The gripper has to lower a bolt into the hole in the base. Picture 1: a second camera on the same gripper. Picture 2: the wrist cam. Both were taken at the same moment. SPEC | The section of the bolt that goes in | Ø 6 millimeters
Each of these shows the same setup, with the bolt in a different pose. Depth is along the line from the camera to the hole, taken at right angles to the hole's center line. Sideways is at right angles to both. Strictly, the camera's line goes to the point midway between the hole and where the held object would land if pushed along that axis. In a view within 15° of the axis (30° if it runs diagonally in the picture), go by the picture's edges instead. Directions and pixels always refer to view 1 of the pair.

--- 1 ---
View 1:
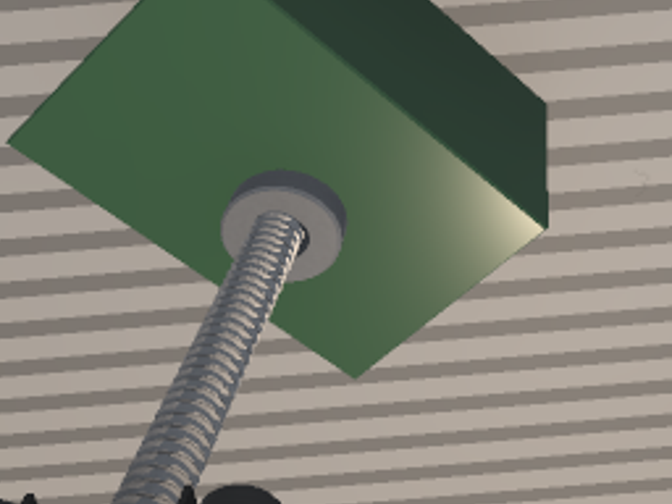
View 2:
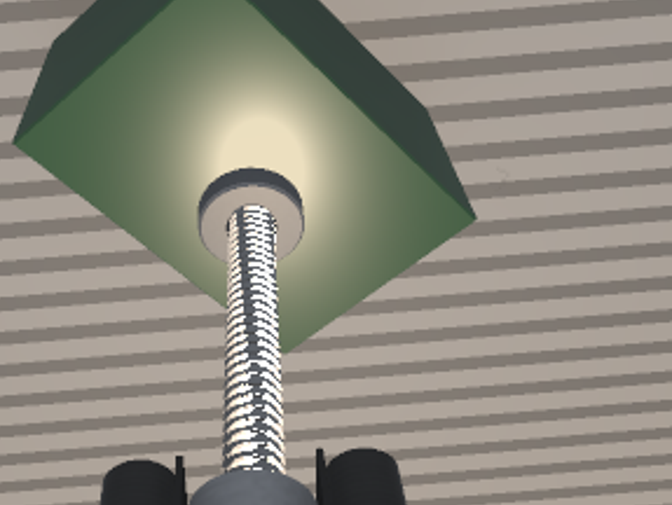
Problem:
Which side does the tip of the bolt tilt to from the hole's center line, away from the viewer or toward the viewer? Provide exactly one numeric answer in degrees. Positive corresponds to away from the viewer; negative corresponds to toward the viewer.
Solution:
-1
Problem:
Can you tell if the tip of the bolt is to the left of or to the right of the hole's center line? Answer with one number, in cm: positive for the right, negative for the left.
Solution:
-0.05
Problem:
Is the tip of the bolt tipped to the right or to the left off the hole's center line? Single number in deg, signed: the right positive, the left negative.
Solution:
2

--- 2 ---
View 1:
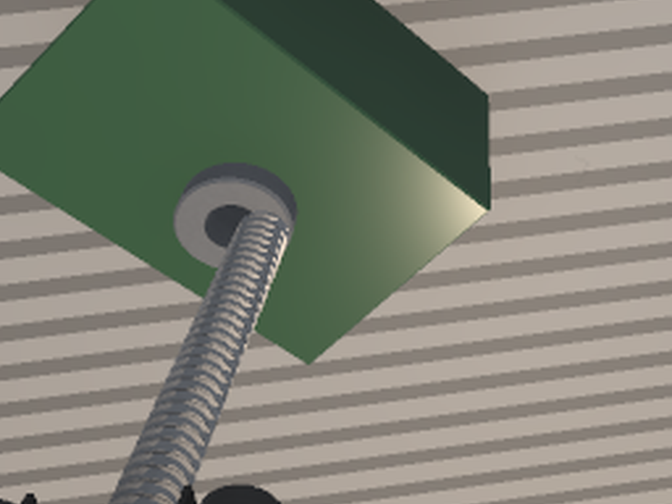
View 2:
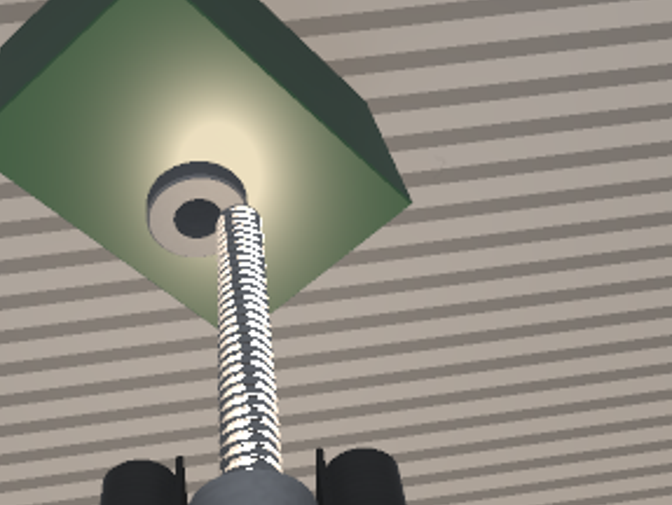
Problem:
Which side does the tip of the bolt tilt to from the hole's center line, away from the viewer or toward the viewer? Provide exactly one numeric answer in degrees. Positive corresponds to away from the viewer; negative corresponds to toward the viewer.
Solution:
-2
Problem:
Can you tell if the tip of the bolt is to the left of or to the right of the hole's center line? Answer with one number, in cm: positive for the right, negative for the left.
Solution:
0.36
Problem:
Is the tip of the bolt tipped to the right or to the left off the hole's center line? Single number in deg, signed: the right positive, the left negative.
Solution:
3

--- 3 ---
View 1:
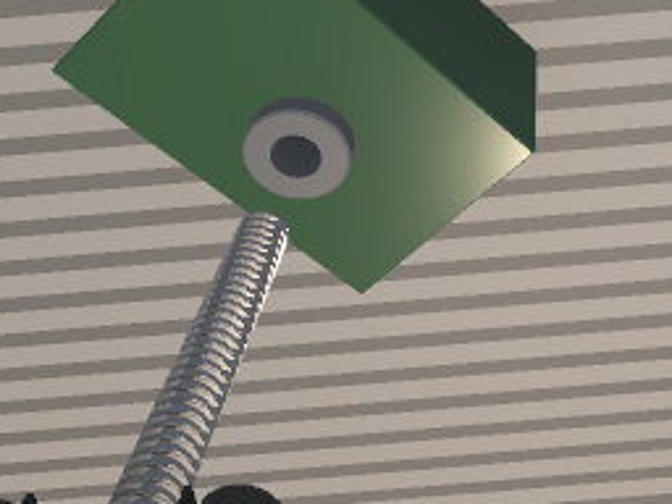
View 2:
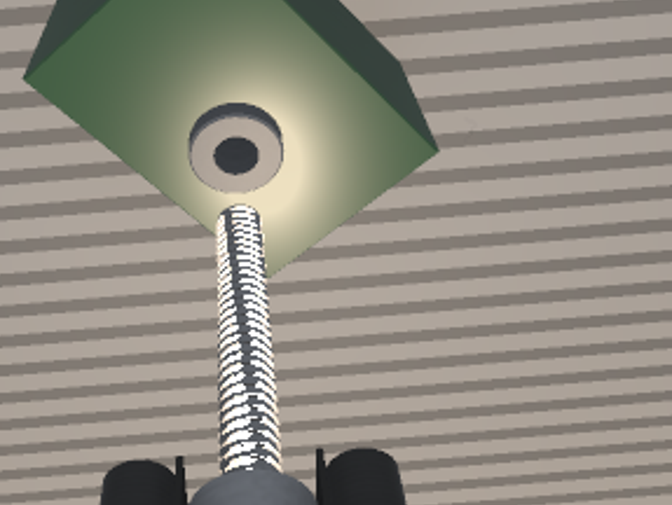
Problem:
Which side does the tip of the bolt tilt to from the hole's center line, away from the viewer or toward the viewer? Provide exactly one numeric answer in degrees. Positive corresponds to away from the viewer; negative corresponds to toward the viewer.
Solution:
0
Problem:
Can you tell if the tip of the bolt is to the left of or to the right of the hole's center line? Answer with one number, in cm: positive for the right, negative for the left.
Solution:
0.00
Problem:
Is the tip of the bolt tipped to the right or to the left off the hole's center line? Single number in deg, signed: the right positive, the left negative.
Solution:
0

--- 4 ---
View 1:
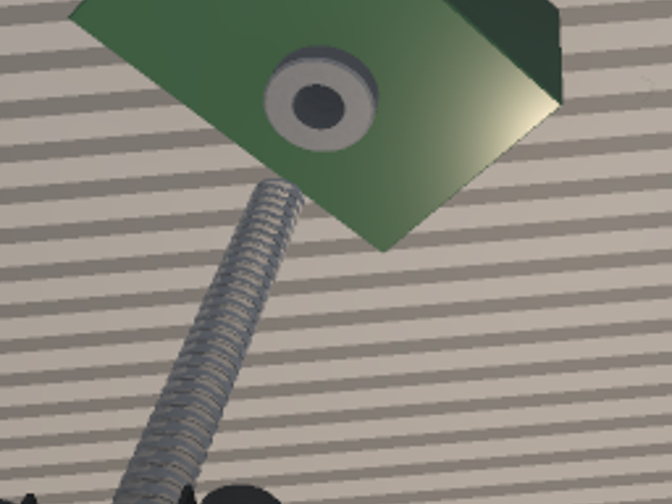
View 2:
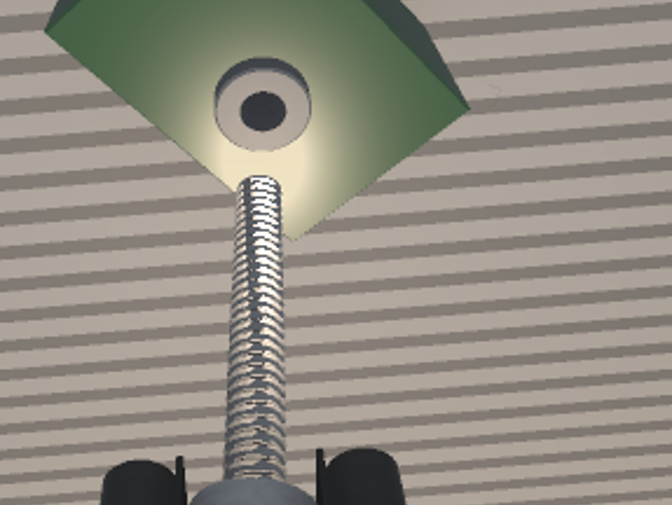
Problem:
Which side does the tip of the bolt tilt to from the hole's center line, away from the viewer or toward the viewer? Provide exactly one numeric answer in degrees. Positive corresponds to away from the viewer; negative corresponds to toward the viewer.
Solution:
-8
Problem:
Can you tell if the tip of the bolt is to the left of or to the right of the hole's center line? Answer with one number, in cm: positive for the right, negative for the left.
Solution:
-0.01
